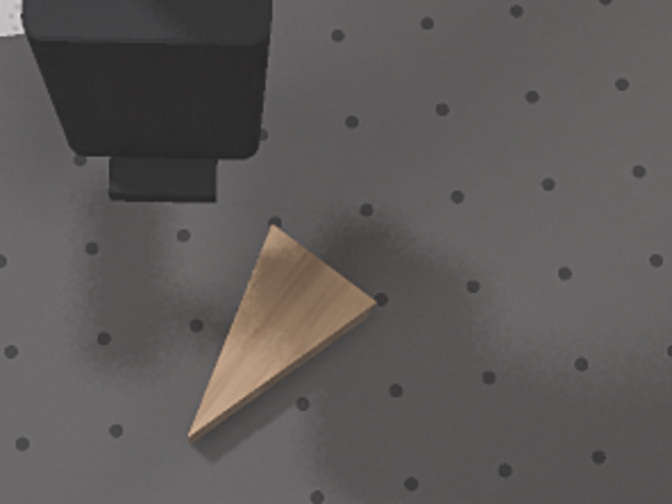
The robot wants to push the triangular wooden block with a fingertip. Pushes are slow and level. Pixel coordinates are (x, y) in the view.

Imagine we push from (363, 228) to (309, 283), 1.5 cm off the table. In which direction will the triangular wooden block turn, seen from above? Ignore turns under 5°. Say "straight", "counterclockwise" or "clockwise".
straight
